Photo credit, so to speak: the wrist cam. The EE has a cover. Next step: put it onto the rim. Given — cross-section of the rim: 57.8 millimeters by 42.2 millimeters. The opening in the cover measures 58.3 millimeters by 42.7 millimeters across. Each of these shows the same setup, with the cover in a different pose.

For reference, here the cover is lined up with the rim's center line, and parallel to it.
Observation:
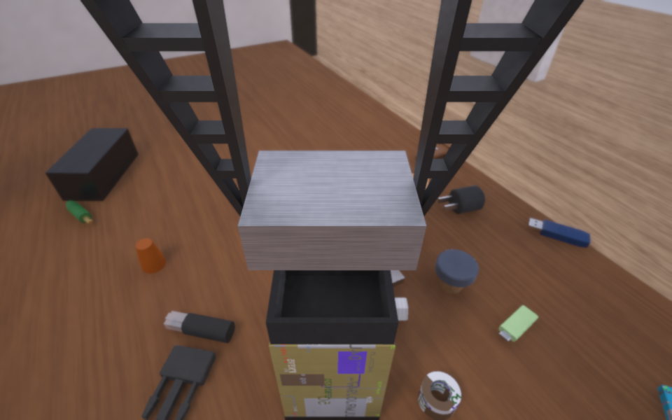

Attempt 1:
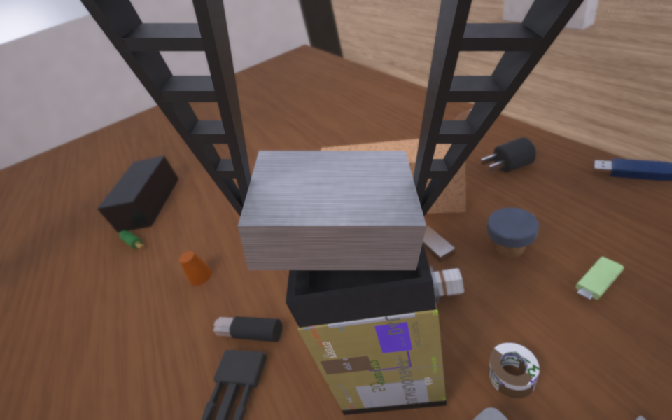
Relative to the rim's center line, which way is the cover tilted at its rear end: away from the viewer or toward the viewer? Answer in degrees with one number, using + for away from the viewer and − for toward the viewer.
-4
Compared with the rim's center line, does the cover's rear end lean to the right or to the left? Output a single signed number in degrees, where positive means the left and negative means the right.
-13
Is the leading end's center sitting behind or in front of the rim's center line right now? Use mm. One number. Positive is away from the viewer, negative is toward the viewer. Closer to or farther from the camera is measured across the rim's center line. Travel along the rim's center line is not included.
+3.0
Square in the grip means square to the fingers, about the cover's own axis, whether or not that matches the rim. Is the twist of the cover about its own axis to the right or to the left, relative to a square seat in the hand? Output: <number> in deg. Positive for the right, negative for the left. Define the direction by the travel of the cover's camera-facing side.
0
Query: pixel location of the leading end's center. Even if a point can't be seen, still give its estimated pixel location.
(332,227)
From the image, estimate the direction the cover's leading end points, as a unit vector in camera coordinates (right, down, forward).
[0.00, 0.75, 0.66]
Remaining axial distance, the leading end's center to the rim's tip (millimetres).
14.6 mm

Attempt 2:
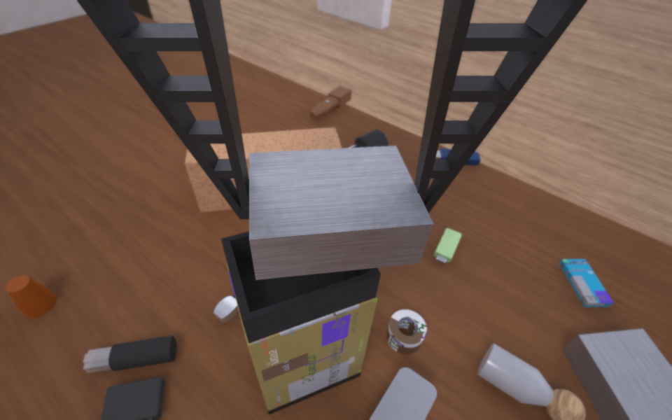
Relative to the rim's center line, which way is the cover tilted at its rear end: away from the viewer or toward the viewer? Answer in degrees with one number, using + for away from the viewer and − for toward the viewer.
+1
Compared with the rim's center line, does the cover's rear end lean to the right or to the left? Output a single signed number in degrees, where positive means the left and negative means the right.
-1
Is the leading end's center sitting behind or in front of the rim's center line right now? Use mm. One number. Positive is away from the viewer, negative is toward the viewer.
+4.3
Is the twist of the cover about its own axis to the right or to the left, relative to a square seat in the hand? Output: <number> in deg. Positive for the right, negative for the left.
+9
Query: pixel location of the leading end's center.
(330,226)
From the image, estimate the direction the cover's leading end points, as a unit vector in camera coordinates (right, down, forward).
[-0.05, 0.71, 0.71]
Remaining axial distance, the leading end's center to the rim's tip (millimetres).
13.9 mm

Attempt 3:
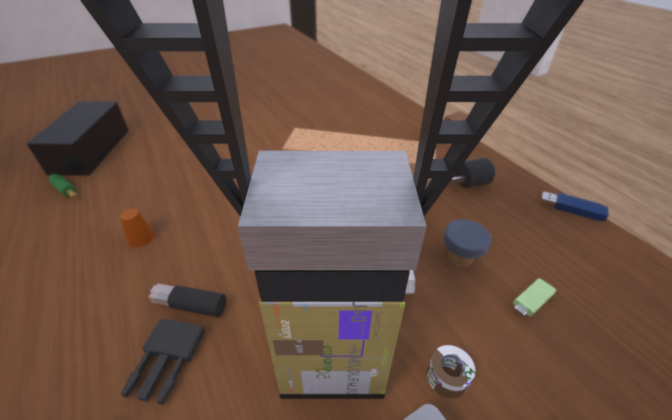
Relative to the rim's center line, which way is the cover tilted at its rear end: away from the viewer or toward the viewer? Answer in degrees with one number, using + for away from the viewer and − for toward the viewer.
0
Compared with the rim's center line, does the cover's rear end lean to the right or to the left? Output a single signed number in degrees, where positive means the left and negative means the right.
0
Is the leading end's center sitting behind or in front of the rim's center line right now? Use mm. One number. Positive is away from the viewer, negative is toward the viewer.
0.0
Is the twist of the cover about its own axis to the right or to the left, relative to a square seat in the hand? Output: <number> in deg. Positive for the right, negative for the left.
0
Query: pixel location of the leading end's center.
(332,227)
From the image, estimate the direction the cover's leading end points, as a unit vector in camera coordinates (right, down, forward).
[0.00, 0.75, 0.66]
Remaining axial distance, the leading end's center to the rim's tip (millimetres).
3.0 mm

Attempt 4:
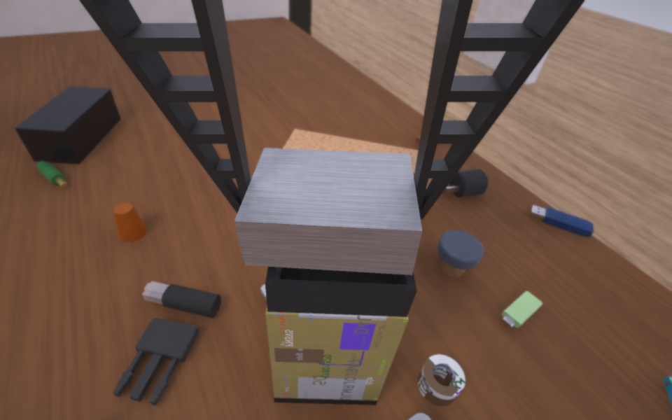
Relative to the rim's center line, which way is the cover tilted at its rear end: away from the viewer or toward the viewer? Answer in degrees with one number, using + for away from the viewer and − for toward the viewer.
+1
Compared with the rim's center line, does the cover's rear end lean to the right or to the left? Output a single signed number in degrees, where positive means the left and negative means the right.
+4
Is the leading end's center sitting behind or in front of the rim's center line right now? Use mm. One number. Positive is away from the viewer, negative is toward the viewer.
+1.9
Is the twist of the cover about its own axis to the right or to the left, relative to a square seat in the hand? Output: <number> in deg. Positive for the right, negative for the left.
-4
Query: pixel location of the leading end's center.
(332,227)
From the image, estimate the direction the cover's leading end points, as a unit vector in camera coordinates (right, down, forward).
[0.00, 0.75, 0.66]
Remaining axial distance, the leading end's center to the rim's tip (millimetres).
8.5 mm

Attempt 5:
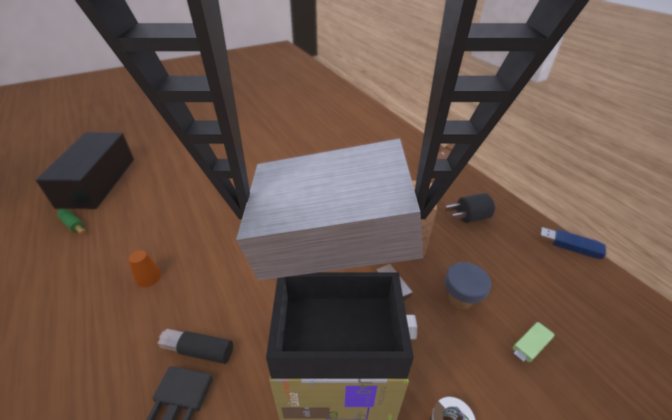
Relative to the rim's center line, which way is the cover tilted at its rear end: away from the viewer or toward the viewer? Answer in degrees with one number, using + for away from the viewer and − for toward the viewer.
0
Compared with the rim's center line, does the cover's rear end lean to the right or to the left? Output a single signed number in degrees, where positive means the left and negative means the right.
+12
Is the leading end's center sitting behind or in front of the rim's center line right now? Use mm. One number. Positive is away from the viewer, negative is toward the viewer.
+17.5
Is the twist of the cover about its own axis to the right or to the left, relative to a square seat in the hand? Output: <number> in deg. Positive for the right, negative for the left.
0
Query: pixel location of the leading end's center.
(337,227)
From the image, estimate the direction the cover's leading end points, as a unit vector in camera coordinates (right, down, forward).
[0.20, 0.74, 0.64]
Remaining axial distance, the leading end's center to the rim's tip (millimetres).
33.4 mm

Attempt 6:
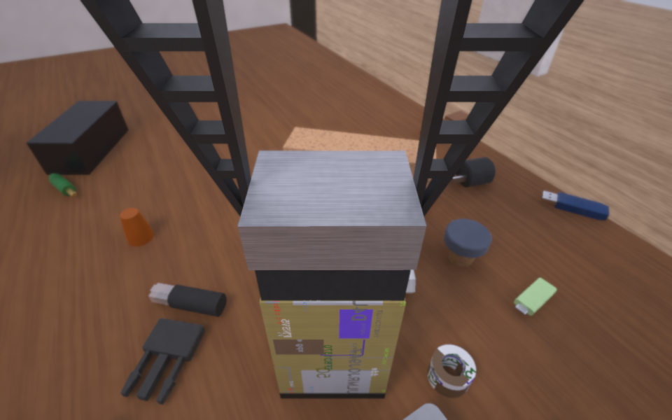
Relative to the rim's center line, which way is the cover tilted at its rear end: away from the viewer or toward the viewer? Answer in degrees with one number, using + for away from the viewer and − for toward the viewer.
0
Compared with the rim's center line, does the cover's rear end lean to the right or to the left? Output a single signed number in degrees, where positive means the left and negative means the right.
0
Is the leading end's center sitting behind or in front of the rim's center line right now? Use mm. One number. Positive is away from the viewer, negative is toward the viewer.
0.0
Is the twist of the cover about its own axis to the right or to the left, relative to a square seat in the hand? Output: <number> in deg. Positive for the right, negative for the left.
0
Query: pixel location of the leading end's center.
(332,227)
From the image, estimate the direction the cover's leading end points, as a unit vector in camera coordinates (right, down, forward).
[0.00, 0.75, 0.66]
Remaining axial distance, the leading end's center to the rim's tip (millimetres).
2.1 mm

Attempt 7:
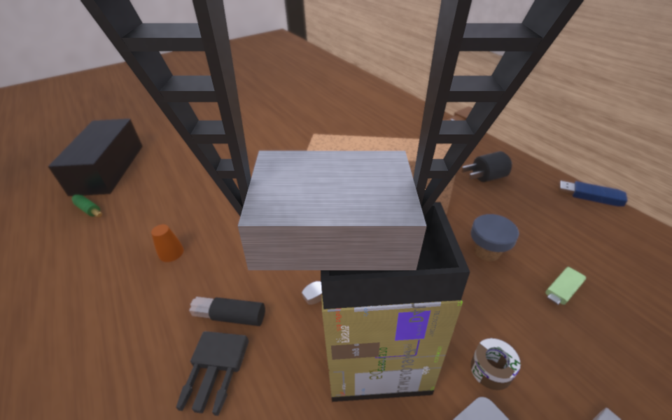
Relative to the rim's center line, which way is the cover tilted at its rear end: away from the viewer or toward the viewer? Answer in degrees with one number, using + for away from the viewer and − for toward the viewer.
0
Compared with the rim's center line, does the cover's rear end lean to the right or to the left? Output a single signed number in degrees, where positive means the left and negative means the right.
-3
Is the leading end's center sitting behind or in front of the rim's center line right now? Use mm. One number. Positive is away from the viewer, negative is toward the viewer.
-3.4
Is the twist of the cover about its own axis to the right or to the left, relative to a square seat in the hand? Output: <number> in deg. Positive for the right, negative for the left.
0
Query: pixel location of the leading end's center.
(332,227)
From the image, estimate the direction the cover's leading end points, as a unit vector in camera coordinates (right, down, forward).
[0.00, 0.75, 0.66]
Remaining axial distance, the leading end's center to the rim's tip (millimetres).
9.1 mm
